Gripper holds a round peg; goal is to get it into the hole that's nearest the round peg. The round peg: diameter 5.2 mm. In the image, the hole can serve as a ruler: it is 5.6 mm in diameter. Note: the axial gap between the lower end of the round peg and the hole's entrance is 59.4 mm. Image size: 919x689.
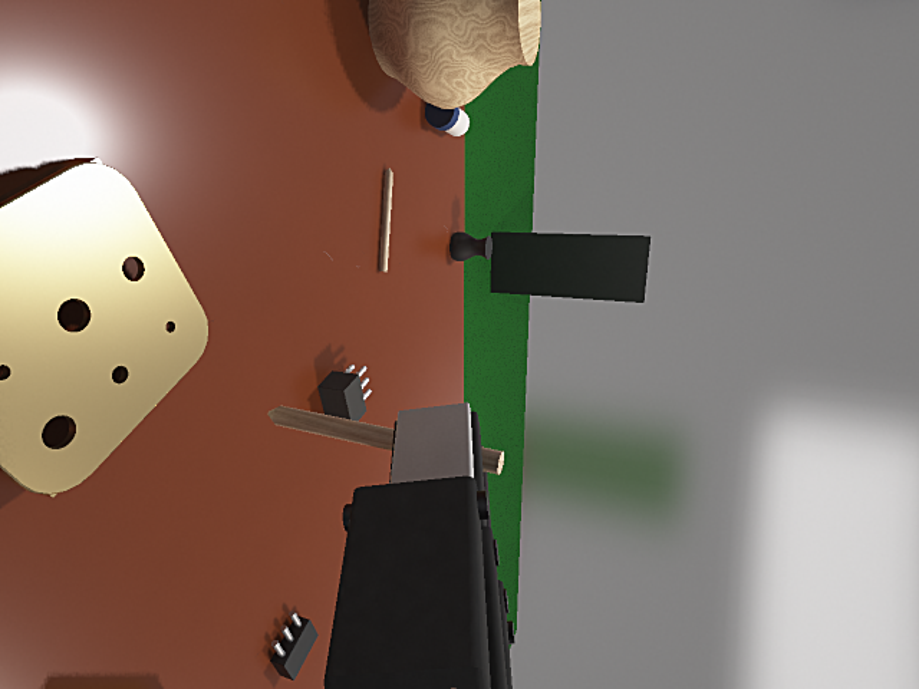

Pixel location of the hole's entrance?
[120, 374]
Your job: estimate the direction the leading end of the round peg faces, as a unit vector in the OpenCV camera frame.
[-0.93, -0.14, 0.33]
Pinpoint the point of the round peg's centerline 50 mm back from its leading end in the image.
[446, 451]
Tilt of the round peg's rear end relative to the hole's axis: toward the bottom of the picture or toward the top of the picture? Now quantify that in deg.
down, 2°
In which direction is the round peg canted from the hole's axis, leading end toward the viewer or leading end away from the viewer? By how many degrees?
toward, 2°
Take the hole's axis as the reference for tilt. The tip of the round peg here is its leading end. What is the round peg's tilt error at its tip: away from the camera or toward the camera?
The tip is off by 2° toward the camera.
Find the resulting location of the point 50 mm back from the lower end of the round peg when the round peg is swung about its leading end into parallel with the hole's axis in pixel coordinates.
[445, 444]
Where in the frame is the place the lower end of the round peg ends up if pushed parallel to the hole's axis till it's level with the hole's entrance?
[110, 384]
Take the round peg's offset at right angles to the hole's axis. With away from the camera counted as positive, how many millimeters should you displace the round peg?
2.4 mm
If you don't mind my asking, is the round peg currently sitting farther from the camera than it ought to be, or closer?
closer
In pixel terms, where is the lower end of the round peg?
[269, 413]
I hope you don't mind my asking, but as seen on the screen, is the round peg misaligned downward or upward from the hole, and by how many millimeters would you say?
Downward, 3.5 mm
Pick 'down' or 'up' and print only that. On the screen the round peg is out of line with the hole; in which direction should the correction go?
up
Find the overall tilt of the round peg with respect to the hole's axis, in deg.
3°
